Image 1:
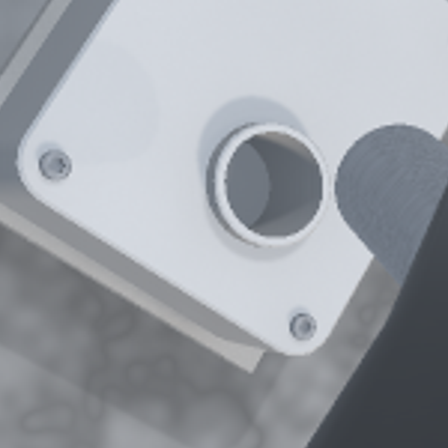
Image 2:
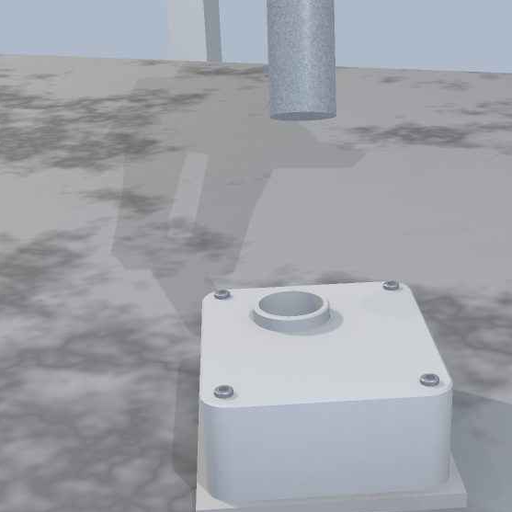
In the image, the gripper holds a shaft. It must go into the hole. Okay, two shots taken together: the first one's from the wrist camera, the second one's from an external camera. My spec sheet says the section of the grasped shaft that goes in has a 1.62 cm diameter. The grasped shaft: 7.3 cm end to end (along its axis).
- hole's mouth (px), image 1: (275, 185)
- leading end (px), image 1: (396, 186)
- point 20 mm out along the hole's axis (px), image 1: (334, 185)
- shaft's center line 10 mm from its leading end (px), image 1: (420, 208)
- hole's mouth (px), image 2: (291, 303)
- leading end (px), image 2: (303, 116)
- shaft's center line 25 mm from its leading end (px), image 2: (300, 10)
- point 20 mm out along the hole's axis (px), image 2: (288, 229)
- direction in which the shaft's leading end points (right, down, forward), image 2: [0.02, 1.00, 0.09]
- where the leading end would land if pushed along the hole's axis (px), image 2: (307, 298)
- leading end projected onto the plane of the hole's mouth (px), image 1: (242, 184)
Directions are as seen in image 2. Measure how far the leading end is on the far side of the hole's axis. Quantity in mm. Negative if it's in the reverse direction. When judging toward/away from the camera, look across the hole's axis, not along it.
+3.3
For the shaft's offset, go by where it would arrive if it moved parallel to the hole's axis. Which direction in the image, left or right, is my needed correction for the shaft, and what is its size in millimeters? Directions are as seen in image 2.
Left, 4.4 mm
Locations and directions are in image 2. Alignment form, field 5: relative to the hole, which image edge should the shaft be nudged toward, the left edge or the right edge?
Left edge
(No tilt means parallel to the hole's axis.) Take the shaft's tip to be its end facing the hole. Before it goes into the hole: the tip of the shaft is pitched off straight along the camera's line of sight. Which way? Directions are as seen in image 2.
Toward the lens
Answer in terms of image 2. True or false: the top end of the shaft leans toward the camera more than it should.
False
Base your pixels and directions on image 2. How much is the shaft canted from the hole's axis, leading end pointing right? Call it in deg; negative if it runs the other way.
-0.3
